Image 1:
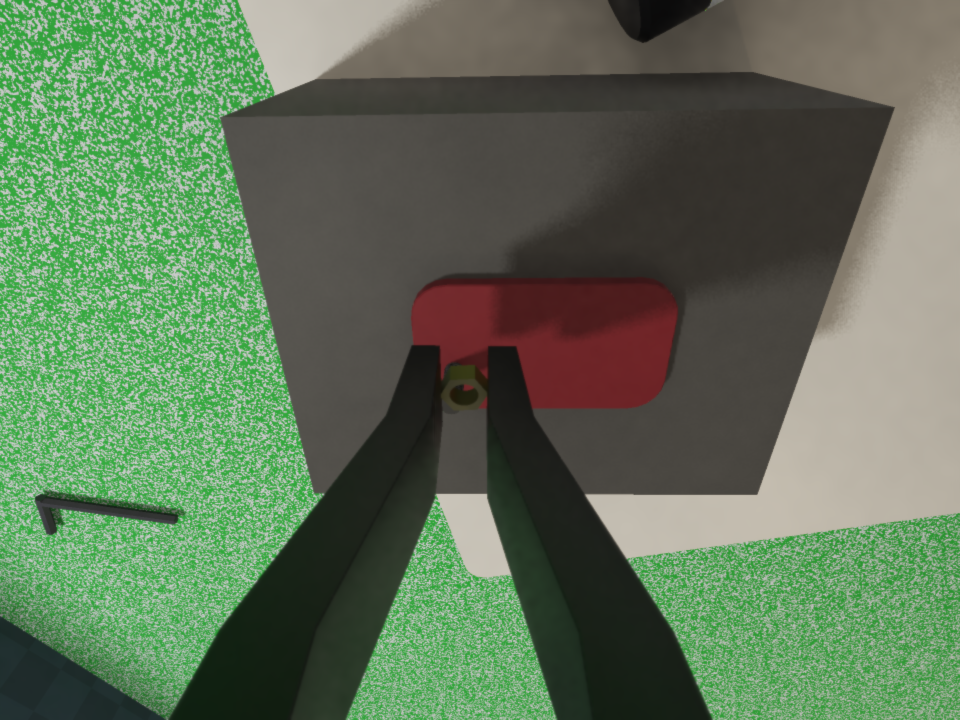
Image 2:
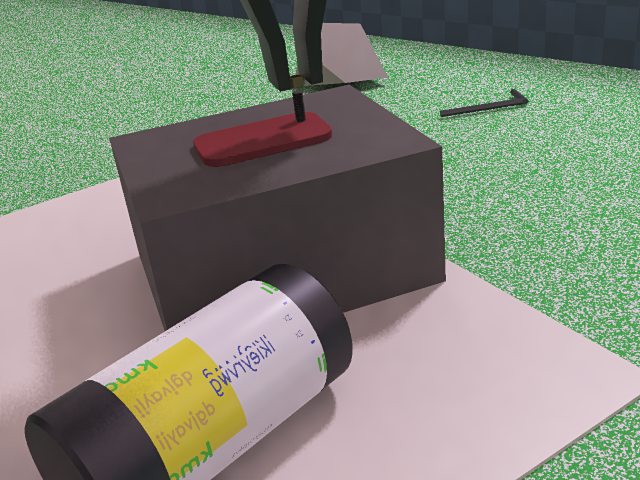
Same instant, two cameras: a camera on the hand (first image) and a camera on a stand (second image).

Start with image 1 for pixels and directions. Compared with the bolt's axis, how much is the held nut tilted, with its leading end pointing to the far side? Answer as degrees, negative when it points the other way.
-7
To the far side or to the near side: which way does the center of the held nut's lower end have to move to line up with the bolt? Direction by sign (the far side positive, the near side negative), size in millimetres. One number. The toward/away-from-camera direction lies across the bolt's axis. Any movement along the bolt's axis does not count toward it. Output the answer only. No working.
13.6
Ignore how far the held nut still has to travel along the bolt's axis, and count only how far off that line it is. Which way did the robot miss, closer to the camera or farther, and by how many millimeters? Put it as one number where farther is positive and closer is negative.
-13.6 mm
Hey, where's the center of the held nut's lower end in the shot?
(464, 380)
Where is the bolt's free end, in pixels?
(450, 405)
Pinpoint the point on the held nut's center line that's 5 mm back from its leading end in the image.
(464, 394)
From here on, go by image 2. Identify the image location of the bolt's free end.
(297, 91)
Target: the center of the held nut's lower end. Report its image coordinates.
(296, 86)
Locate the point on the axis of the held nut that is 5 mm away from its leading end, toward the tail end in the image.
(294, 76)
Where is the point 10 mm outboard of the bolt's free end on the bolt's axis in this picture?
(295, 73)
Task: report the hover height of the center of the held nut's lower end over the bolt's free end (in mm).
7.4 mm
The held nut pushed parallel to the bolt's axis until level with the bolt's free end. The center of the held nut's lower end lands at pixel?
(297, 99)
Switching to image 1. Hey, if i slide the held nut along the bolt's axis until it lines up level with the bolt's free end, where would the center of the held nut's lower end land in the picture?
(465, 363)
